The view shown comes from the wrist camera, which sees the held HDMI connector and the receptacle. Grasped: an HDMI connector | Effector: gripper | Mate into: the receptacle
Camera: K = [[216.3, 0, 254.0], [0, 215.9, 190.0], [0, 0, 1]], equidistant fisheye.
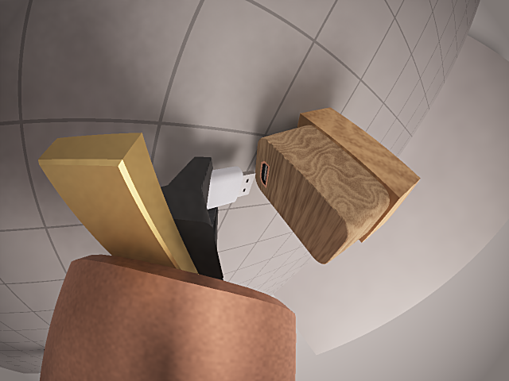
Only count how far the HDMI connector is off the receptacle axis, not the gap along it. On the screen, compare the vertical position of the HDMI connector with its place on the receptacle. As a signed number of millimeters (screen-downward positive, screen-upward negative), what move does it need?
-1.1 mm

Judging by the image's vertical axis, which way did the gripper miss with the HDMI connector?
Down

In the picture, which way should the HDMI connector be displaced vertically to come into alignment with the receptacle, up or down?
Up

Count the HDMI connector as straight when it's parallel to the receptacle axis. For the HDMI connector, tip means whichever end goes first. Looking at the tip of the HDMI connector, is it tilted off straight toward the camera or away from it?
Away

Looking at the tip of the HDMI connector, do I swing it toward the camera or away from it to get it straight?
Toward

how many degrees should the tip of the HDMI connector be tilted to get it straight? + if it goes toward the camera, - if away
+15°

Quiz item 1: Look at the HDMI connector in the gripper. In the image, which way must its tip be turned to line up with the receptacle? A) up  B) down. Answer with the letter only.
A

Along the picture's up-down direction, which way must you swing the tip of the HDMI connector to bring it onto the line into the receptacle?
Upward

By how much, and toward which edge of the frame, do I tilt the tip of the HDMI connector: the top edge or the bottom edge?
7° toward the top edge
